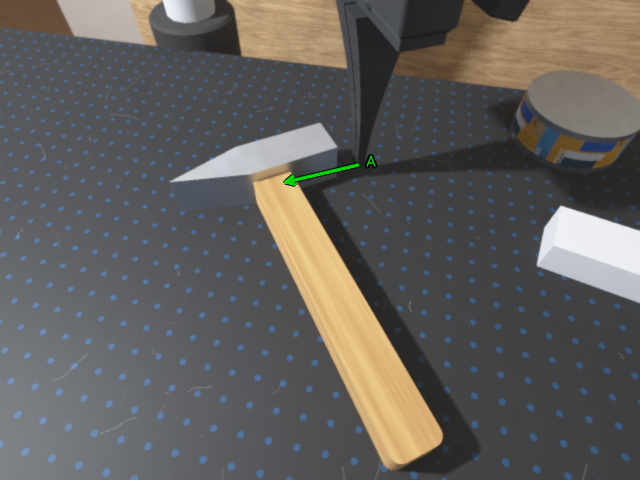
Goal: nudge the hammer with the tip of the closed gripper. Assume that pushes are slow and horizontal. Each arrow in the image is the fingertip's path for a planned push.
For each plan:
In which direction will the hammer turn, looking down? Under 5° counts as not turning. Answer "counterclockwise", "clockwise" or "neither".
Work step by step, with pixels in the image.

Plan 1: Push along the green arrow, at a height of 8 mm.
Center of mass: [275, 178]
Path: [357, 165] to [286, 182]
The line of the push goes through the center of mass.
That leaves almost no lever to turn it.
Answer: neither
